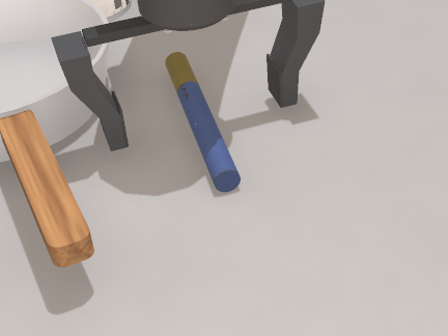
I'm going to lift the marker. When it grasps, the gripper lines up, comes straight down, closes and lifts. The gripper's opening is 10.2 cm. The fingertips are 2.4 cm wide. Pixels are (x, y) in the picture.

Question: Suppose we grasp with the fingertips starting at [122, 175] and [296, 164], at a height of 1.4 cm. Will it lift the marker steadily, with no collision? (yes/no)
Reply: no
